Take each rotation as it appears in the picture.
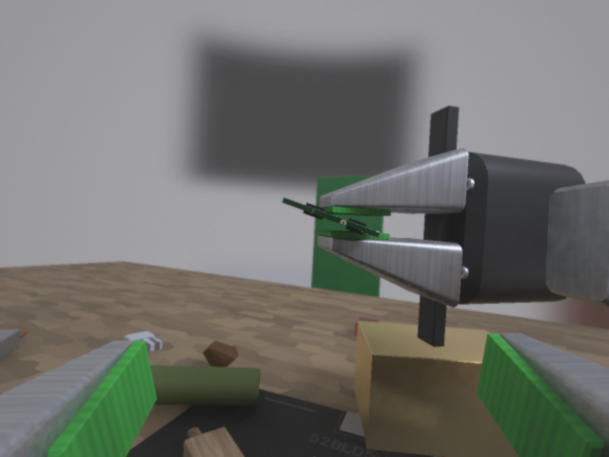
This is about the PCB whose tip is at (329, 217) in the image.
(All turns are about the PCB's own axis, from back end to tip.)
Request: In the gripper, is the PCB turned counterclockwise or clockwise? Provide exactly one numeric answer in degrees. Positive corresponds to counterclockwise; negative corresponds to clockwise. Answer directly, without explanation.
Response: -17
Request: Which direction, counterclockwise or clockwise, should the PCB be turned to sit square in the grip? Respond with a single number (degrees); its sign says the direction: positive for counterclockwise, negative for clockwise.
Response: 17
